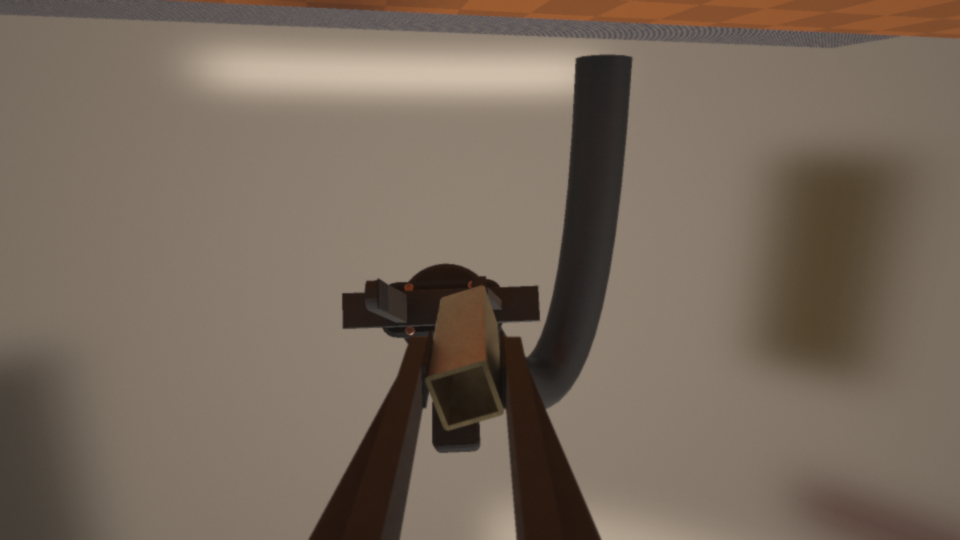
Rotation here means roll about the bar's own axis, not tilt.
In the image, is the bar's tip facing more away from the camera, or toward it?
away
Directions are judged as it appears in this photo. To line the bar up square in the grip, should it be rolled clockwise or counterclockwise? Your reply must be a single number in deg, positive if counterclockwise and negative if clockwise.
-18
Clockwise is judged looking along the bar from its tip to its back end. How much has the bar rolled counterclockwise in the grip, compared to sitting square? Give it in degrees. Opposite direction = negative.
-18
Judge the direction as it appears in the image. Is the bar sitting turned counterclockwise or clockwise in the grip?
counterclockwise
